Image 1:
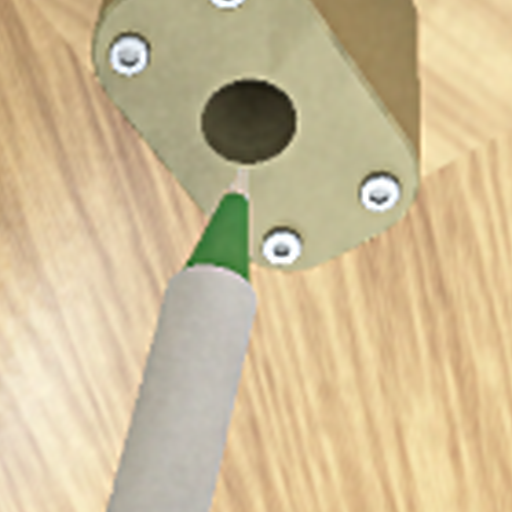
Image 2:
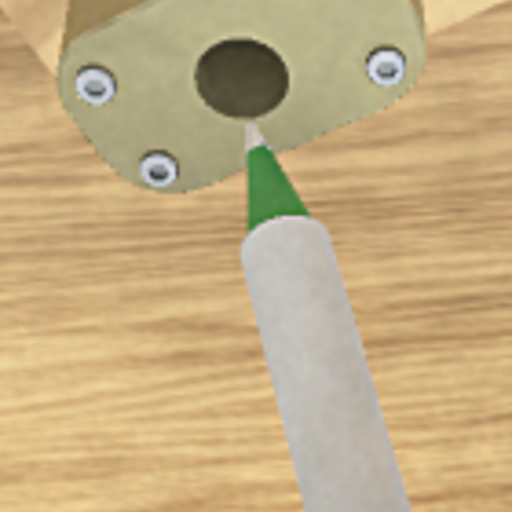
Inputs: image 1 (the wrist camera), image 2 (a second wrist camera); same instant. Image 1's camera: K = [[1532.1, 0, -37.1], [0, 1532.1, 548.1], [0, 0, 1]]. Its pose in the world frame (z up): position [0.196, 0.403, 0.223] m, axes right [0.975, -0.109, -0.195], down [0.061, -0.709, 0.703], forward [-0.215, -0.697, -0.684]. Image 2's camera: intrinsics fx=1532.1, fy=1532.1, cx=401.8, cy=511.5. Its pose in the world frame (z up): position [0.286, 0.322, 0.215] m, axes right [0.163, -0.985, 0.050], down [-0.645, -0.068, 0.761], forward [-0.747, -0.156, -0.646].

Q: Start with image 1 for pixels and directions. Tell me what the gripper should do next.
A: Swing the grasped pen's tail end 5° right and 13° towards the camera, pivoting on its leading end. Move the grasped pen 1.2 mm towards the camera. Then guide it straight in.
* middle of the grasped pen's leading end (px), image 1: (242, 171)
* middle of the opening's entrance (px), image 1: (248, 122)
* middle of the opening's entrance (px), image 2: (241, 79)
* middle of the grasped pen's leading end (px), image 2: (251, 125)
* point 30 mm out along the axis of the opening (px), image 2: (236, 257)
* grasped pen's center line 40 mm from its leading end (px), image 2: (333, 420)
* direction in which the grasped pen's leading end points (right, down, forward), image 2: [-0.24, -0.82, 0.52]
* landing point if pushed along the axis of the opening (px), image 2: (252, 81)
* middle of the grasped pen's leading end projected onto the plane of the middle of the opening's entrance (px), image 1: (247, 132)
